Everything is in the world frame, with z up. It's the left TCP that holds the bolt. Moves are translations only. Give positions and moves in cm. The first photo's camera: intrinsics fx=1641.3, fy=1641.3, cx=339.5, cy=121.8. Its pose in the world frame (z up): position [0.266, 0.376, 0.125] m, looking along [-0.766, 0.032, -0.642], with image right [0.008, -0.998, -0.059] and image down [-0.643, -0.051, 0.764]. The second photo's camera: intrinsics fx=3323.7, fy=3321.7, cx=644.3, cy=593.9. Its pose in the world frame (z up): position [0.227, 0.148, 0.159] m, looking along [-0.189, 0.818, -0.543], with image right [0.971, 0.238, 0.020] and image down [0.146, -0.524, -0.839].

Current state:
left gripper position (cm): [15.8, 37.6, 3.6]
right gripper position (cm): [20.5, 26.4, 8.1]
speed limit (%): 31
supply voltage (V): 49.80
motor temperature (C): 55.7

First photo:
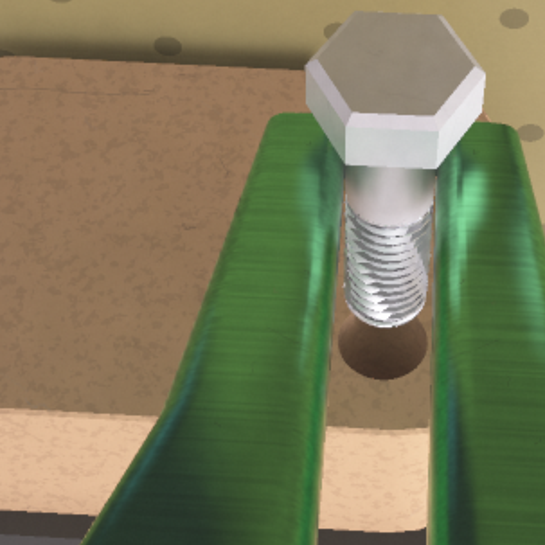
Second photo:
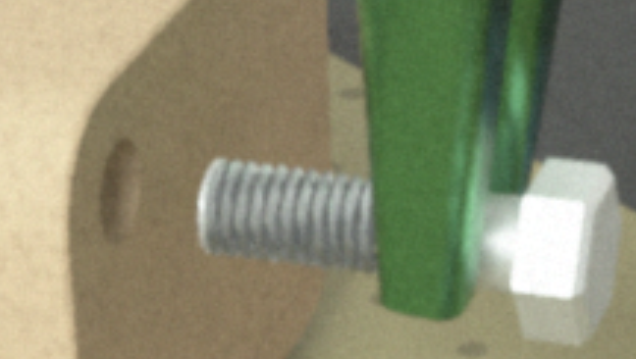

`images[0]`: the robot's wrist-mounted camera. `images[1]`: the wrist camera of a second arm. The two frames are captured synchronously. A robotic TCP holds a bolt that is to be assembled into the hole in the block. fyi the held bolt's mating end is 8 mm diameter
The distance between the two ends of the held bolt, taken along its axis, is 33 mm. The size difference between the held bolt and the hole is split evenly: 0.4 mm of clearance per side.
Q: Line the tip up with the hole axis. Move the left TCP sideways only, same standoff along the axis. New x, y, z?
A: [15.8, 37.6, 3.6]

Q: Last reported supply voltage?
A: 49.80 V
